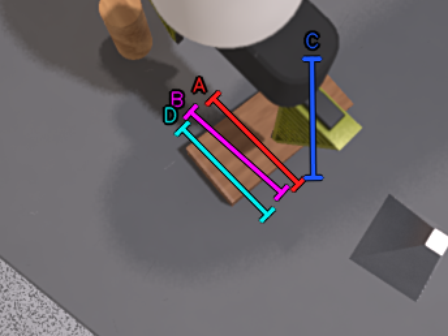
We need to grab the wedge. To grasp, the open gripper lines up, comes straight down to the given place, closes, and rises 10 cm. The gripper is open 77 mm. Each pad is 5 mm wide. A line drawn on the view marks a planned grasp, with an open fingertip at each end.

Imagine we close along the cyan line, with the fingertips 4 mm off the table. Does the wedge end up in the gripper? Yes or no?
Yes
